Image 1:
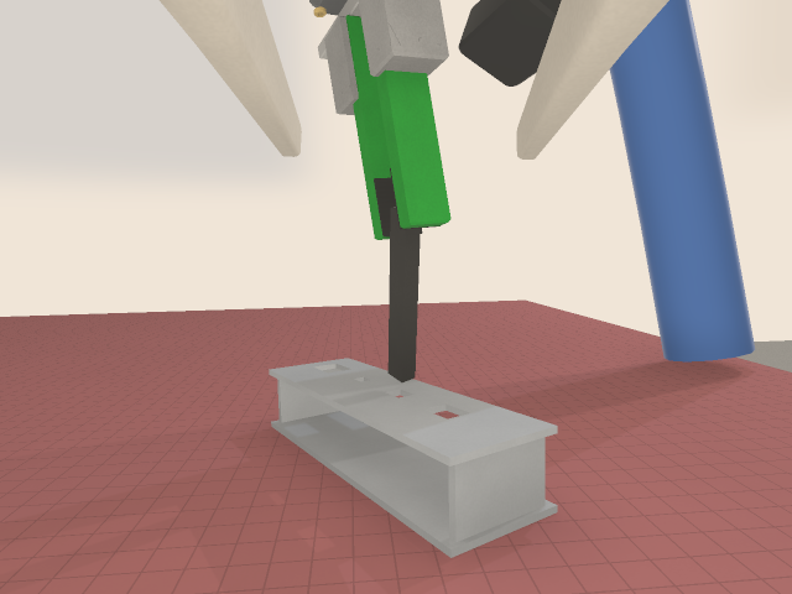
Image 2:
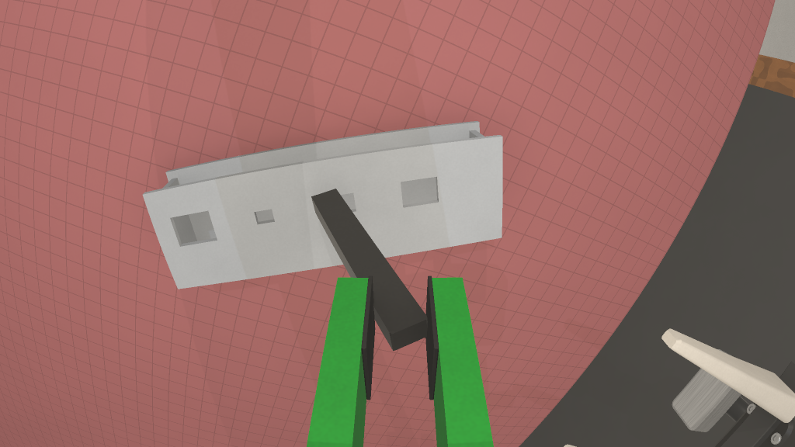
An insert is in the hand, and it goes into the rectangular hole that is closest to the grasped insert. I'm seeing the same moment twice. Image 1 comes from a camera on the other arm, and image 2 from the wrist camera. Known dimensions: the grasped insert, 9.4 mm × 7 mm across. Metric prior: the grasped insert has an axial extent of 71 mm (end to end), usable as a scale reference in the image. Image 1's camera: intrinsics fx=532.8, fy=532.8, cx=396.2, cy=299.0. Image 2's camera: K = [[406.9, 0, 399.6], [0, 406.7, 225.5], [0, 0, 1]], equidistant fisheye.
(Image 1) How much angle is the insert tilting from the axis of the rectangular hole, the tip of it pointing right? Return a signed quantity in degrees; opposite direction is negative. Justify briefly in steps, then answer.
Tip at x=401, y=376
50 mm back along its center line: x=404, y=261
If it were straight, that would be at x=398, y=256
The difference has a component of 5.2 px right
At about 2.53 px/mm, that's 5.2 / 2.53 = 2.1 mm
Its tail end leans asin(2.1 / 50) = 2° that way, so its tip points left
Final answer: -2

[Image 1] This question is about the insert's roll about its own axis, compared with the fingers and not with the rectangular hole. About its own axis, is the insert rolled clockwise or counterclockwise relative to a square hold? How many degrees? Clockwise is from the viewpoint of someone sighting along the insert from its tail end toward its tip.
counterclockwise, 7°

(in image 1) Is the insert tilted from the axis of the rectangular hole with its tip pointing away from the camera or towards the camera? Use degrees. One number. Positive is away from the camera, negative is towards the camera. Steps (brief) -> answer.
If it were straight, the insert would be seen about 77° from end-on
It's seen about 60° from end-on
Its tail end leans 77 - 60 = 17° towards the camera, so its tip points away from the camera
Final answer: 17

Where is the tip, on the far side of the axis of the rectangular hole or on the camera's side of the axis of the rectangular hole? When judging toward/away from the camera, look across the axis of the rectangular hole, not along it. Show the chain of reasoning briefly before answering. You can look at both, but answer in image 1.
Image 1: tip at x=401, y=376, rectangular hole at x=399, y=393
Image 2: tip at x=325, y=200, rectangular hole at x=341, y=204
Let g be the gap along the axis, d the offset away from image 1's camera, and s the offset to the right in image 1
s ≈ 1.0 mm
In image 1 it looks 6.9 mm out along the axis: 0.97 g + 0.26 d = 6.9
In image 2 it looks -5.8 mm across the axis (right is positive): -0.88 d + 0.48 s = -5.8
Solving: g = 5.2 mm, d = 7.1 mm
Final answer: far side
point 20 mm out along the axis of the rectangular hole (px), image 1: x=398, y=344
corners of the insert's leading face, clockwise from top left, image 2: x=312, y=196, x=334, y=189, x=337, y=203, x=316, y=211
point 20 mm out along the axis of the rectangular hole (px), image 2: x=343, y=227
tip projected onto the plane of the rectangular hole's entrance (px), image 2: x=325, y=194
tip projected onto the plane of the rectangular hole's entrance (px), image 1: x=401, y=388
